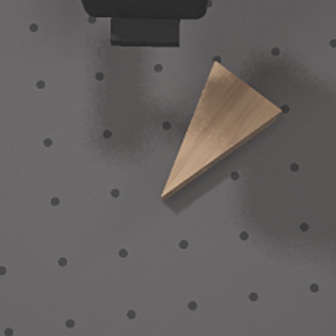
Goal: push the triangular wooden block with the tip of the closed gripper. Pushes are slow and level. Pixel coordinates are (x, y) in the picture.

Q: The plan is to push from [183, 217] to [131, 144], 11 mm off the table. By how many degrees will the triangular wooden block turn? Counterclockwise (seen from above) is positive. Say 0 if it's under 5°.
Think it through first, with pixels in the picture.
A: In the picture, it goes mostly up.
The center of mass is at [218, 127].
The push's line passes left of the center of mass.
Pushing up, left of the center of mass, turns it clockwise.
Answer: -43
